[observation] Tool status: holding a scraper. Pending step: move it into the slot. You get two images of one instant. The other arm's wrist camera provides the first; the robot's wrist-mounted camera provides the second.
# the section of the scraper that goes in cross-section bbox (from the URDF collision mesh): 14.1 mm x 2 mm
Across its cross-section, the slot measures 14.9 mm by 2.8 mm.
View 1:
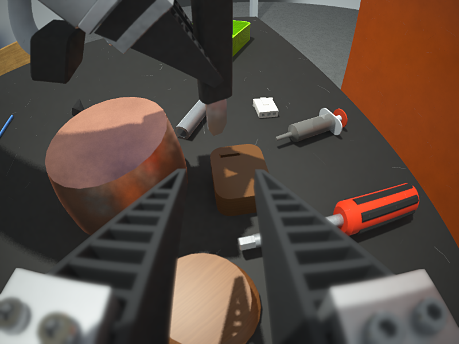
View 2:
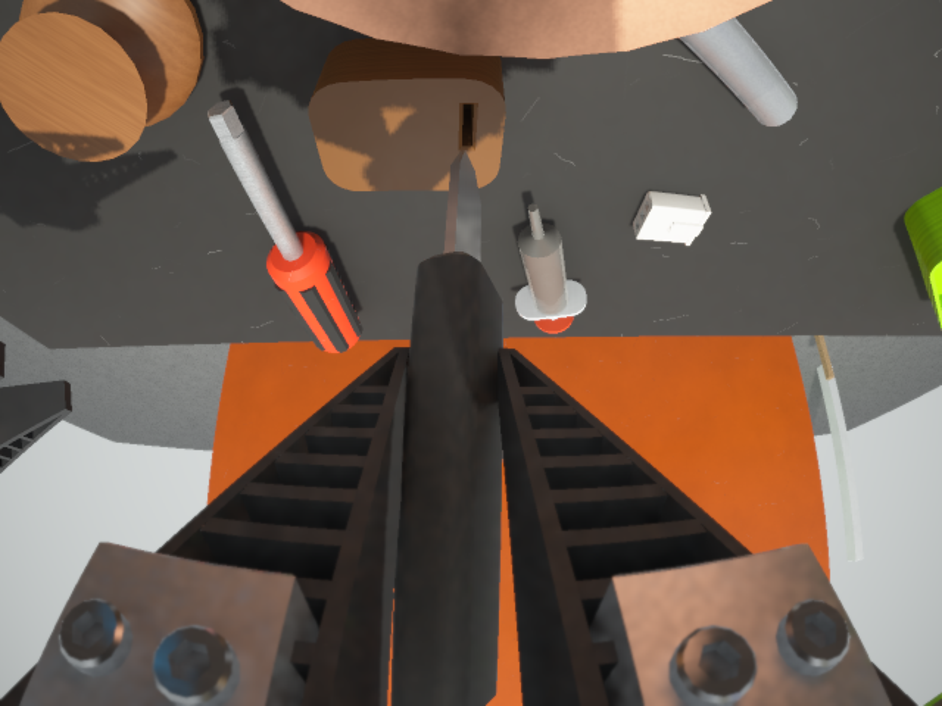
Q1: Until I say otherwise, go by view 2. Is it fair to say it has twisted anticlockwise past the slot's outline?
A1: Yes
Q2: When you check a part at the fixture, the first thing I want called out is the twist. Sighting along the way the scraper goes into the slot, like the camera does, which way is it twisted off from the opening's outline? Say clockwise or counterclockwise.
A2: counterclockwise
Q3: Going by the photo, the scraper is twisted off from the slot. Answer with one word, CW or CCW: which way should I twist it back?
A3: CW
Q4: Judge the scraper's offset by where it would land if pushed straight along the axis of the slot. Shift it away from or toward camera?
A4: Away
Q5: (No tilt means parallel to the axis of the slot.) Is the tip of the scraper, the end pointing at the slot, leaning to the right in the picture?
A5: Yes
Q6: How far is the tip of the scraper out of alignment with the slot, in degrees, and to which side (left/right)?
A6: 2 degrees, right
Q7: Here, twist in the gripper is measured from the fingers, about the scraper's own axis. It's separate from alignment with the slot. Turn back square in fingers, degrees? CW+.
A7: +20°
